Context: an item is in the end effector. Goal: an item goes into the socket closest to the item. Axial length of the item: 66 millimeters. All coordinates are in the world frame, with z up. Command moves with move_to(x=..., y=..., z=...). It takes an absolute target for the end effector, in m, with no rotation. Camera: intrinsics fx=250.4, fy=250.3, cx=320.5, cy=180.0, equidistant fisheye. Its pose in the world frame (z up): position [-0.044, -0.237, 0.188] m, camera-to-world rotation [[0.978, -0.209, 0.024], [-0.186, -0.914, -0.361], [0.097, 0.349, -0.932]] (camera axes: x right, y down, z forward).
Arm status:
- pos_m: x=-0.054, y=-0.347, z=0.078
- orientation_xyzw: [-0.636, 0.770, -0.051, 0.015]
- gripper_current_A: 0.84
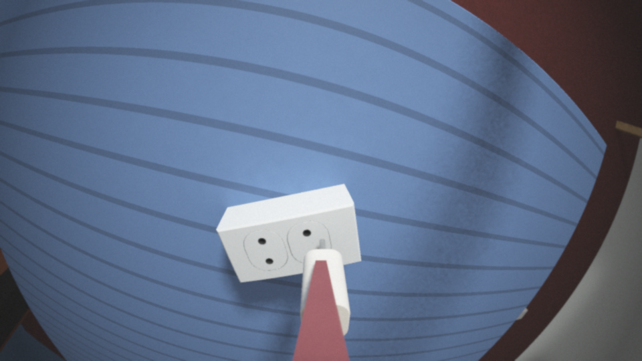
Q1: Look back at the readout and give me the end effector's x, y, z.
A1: x=-0.054, y=-0.347, z=0.078

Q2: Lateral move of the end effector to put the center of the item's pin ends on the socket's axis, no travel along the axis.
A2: move_to(x=-0.062, y=-0.341, z=0.078)

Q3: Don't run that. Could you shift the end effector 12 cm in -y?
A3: move_to(x=-0.054, y=-0.467, z=0.078)

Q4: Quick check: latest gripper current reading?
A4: 0.84 A
